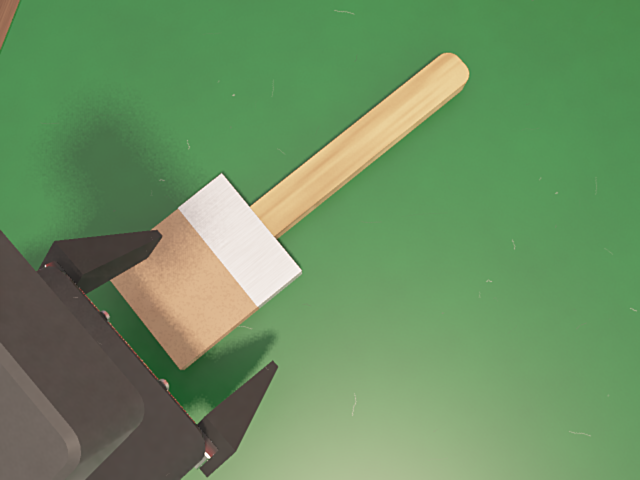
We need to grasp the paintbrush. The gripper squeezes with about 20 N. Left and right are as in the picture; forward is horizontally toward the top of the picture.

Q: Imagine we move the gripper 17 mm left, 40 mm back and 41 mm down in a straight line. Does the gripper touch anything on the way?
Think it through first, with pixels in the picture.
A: Path of the gripper's tip: [209, 307] to [183, 398]
Height above the table: 35 mm to -7 mm
After 25 mm, a finger hits the paintbrush at [138, 299].
Answer: Yes
